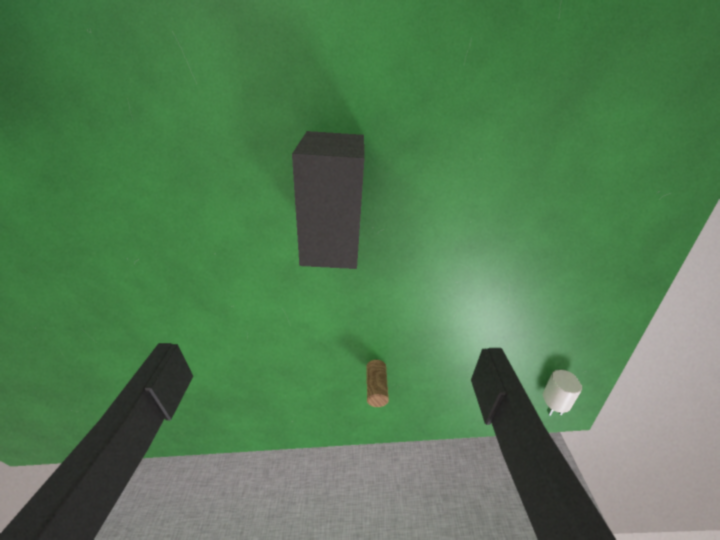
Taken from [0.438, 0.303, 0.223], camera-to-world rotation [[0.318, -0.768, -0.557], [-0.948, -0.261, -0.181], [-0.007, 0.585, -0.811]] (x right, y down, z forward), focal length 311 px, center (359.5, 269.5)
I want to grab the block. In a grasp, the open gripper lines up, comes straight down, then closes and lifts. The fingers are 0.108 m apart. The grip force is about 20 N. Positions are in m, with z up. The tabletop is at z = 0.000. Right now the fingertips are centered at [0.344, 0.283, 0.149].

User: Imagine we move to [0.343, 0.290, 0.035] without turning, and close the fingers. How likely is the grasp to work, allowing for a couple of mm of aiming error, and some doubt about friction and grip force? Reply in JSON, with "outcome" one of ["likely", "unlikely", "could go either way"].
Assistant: {"outcome": "likely"}

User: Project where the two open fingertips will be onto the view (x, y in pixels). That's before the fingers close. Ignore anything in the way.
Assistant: [253, 218] and [414, 220]

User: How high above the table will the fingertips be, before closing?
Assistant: 0.035 m

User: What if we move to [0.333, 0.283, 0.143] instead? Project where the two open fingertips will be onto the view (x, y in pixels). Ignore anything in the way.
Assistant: [192, 365] and [457, 369]

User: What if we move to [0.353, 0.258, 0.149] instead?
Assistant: [256, 359] and [546, 363]

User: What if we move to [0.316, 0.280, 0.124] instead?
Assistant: [215, 355] and [436, 358]

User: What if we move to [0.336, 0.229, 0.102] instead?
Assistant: [330, 319] and [530, 322]

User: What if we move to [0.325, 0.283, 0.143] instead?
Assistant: [192, 376] and [448, 380]

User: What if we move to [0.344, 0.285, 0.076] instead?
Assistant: [241, 253] and [434, 256]

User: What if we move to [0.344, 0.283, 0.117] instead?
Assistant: [218, 303] and [455, 306]
